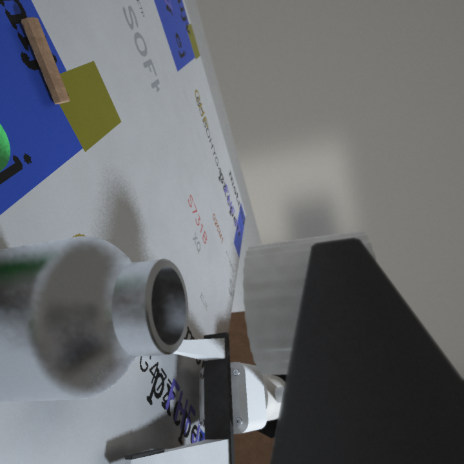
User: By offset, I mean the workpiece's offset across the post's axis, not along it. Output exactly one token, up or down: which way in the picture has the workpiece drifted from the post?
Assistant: down
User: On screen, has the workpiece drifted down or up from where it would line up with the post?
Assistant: Down
